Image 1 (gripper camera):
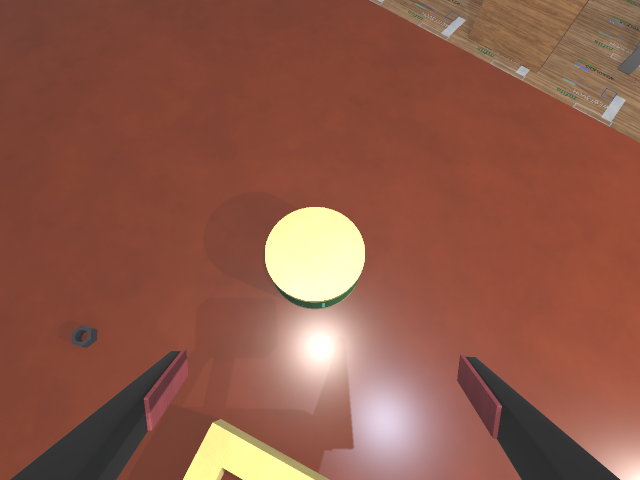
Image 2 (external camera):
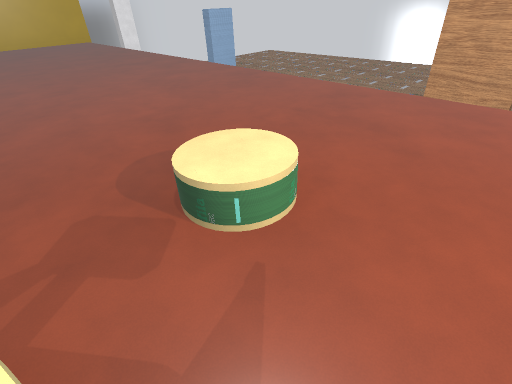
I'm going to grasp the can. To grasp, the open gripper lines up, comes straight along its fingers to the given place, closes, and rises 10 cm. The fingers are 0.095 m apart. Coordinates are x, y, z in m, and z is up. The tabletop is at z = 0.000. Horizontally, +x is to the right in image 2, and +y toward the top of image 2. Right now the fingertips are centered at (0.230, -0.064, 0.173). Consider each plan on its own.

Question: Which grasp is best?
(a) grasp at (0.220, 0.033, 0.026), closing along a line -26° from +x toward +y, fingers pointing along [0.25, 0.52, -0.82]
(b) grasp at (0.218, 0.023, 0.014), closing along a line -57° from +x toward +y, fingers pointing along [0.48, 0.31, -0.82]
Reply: (b)

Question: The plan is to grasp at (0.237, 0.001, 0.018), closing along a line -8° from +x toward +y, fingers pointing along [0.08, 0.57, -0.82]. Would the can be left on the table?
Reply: Yes

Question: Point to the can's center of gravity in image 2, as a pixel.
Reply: (237, 173)

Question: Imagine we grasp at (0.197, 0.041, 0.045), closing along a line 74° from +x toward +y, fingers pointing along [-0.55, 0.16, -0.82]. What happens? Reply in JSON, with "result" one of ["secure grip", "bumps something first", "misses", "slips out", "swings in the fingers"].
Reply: {"result": "misses"}

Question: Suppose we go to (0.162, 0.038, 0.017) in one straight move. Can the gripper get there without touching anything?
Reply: No.

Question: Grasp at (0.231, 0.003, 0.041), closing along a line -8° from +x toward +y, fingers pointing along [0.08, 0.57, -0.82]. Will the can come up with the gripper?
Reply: No.

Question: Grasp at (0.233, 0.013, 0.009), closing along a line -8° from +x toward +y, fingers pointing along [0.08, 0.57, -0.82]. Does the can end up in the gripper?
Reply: Yes.

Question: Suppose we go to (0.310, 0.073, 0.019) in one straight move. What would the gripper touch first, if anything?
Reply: The can

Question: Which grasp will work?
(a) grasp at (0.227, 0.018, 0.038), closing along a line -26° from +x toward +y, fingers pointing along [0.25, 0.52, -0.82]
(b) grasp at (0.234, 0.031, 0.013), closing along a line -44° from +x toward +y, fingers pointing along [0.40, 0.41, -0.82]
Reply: (b)

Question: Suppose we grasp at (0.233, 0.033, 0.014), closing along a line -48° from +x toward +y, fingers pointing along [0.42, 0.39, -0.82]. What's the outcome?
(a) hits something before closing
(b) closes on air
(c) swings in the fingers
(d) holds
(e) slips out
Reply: d

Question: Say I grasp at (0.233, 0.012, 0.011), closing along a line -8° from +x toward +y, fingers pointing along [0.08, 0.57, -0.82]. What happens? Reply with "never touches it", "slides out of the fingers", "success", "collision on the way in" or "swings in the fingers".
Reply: success

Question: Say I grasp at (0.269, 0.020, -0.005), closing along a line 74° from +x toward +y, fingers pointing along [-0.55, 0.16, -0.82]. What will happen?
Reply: A finger hits the table on the way in.
